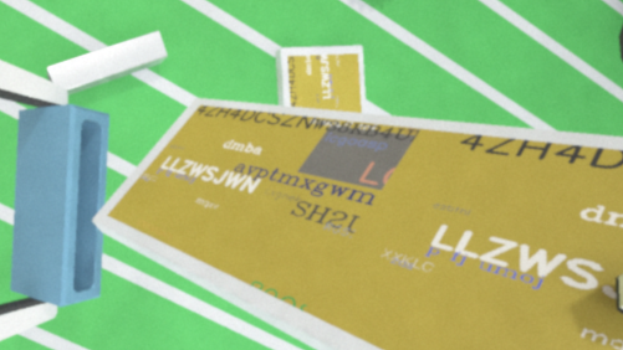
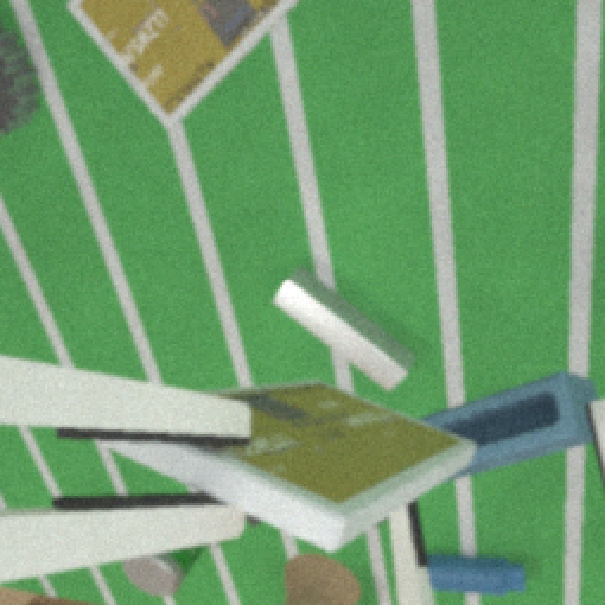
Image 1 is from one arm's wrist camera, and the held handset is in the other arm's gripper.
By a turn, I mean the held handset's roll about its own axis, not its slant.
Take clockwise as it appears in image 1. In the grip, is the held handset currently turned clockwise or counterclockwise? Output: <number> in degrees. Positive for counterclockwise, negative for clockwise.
-18
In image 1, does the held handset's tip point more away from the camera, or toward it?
away
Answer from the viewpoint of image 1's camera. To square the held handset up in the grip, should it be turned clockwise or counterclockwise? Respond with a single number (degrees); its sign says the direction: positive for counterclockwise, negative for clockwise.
18
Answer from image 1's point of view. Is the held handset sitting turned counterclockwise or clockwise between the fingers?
clockwise
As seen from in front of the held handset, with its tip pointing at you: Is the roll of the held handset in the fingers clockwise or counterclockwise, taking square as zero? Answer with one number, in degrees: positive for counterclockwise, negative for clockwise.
18
